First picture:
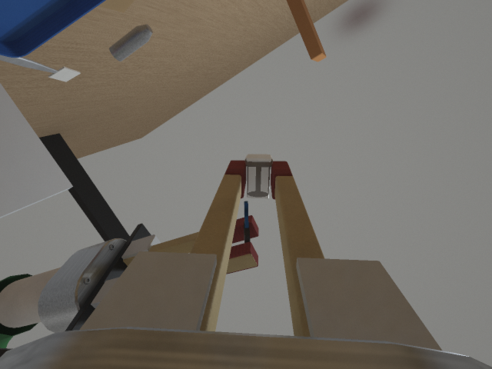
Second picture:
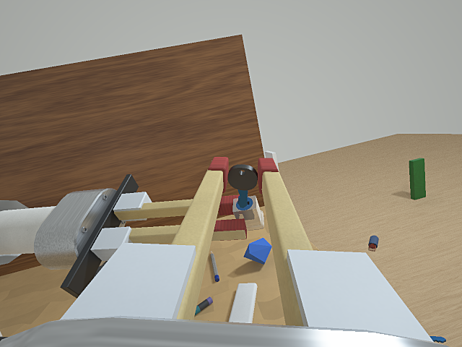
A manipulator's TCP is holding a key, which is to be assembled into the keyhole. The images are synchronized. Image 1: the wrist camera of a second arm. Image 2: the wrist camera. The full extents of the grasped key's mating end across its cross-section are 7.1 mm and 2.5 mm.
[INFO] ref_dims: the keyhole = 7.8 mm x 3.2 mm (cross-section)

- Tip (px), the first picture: [246, 202]
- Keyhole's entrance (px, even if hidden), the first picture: [257, 194]
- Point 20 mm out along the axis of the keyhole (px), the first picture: [257, 223]
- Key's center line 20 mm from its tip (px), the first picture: [246, 226]
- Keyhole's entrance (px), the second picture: [244, 203]
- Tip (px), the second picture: [242, 206]
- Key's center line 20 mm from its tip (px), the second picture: [242, 186]
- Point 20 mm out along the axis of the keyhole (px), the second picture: [237, 185]
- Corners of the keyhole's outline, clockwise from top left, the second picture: [239, 202], [249, 201], [249, 204], [239, 205]
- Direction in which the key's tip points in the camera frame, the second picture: [0.01, 0.76, 0.65]
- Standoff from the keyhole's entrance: 6 mm
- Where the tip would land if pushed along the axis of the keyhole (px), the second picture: [243, 211]
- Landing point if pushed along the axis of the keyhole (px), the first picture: [246, 193]

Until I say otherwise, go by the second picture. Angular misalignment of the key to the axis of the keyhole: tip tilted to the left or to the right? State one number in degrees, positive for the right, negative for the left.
-15

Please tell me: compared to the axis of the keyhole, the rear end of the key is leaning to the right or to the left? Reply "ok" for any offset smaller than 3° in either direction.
Right

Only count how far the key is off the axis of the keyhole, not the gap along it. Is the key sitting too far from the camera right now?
No

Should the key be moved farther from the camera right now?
Yes

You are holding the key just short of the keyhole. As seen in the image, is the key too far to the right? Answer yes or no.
No

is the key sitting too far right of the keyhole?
no
